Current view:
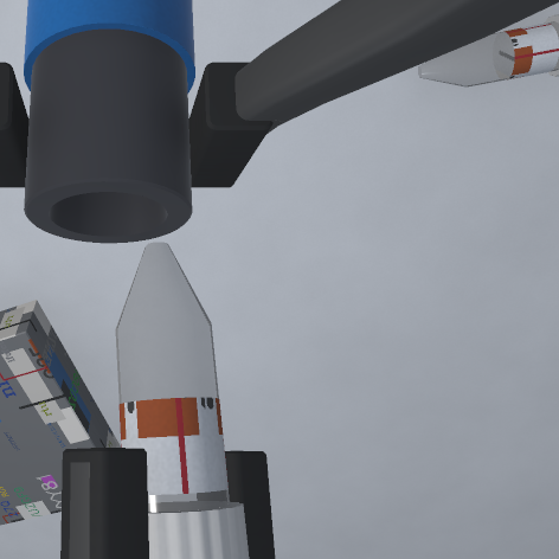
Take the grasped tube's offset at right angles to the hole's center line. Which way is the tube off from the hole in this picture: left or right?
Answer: right
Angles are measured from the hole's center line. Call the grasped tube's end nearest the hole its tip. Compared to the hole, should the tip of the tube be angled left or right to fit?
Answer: Right.
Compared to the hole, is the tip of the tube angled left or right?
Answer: Left.
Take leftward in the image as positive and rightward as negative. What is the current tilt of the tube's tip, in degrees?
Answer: 3°
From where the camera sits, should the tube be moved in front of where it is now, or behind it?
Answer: in front
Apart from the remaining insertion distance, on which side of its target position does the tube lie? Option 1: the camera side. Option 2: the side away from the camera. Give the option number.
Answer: 2
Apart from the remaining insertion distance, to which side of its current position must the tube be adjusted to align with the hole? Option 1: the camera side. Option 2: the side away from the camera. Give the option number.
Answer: 1
